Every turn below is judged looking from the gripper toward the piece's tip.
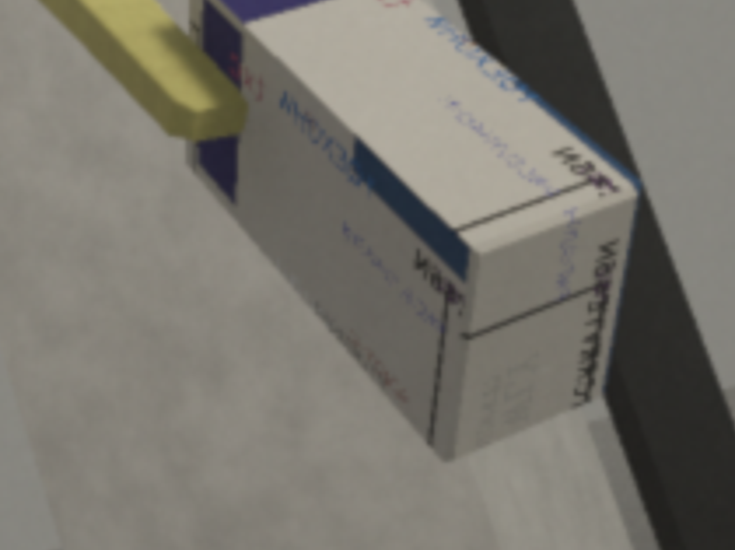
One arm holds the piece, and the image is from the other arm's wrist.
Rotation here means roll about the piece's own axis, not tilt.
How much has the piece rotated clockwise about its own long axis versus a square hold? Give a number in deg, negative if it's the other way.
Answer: 9
